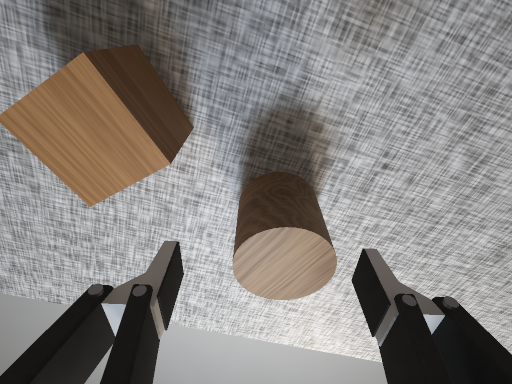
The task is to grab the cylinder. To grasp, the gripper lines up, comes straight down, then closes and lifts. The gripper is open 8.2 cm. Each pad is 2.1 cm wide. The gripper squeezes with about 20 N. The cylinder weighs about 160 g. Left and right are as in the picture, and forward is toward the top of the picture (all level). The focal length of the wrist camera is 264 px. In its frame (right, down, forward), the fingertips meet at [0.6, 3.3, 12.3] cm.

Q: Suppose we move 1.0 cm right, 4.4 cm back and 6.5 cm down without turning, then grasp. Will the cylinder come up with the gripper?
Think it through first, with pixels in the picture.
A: Open fingertips: [224, 235] and [331, 239]
Their height above the table: 4.1 cm
Way in: clear.
The fingers overlap it by 3.0 cm from their tips.
Width at the pads: 6.9 cm
Once gripped, the pads press on it head-on.
Weight: about 160 g
Center of mass: [280, 232], 0.1 cm horizontally from the middle of where it's gripped
The pads can hold that.
Answer: Yes.
